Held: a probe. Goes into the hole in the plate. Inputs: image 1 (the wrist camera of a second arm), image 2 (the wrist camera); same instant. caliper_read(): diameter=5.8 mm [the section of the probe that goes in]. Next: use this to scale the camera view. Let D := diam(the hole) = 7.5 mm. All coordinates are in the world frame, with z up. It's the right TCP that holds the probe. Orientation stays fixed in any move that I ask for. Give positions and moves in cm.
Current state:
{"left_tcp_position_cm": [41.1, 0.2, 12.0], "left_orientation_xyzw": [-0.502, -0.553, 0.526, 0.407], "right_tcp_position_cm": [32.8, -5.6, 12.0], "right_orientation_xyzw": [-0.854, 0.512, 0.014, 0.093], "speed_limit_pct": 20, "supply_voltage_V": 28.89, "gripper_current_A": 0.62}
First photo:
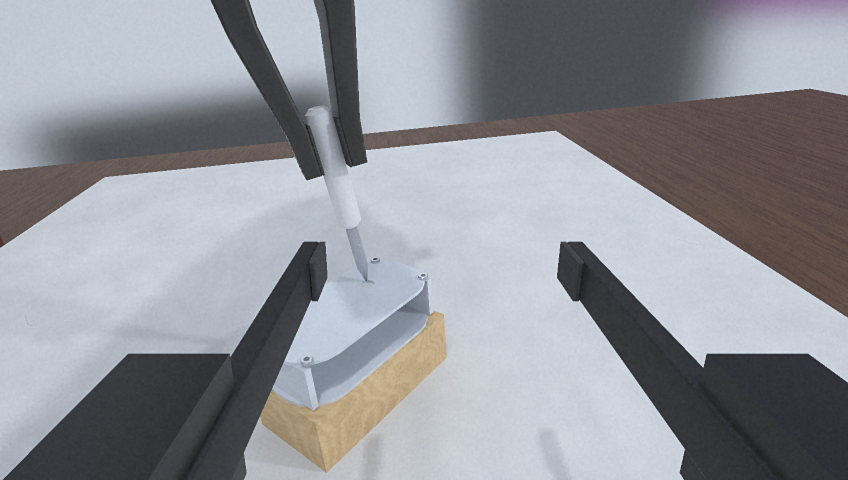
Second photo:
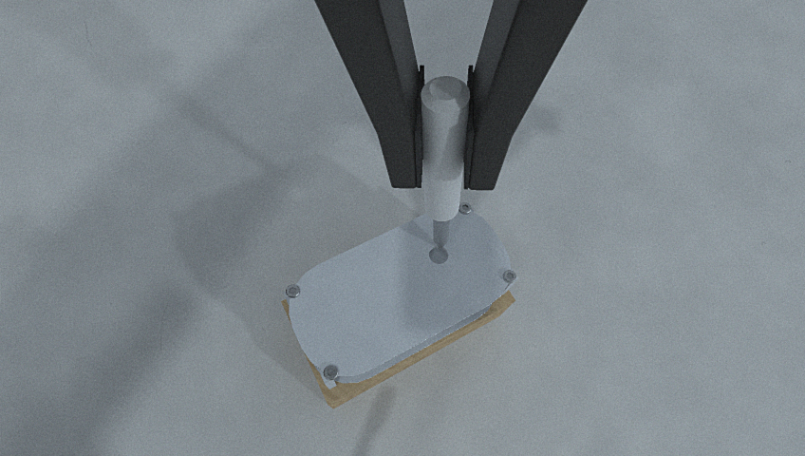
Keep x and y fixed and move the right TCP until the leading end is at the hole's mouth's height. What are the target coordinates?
[32.8, -5.6, 12.0]
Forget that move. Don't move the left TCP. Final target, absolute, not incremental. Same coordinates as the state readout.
[41.1, 0.2, 12.0]
